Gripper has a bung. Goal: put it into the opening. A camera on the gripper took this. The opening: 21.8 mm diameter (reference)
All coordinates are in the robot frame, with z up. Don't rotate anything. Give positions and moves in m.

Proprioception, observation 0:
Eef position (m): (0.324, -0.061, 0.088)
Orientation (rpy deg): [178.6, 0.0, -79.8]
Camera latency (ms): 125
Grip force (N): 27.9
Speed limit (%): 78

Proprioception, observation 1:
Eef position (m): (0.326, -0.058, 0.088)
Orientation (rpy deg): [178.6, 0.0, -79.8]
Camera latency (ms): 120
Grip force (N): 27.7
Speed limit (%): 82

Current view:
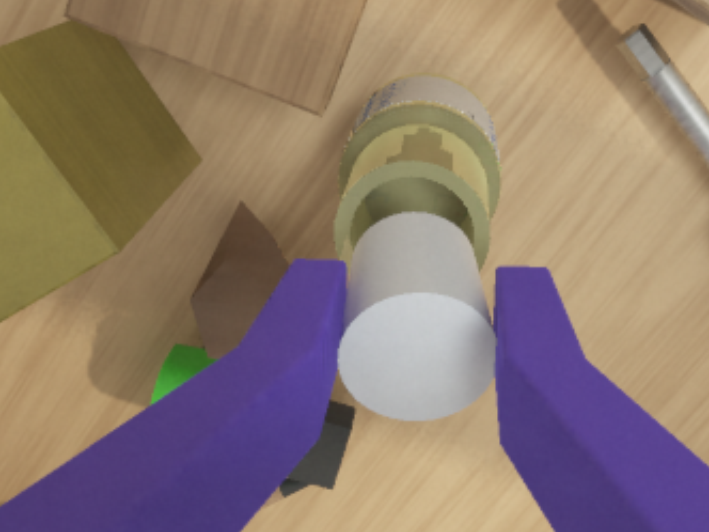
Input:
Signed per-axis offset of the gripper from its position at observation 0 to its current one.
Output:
(0.002, 0.003, 0.000)
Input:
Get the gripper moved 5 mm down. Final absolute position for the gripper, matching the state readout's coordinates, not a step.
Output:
(0.326, -0.058, 0.083)
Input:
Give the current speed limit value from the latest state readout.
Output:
82%
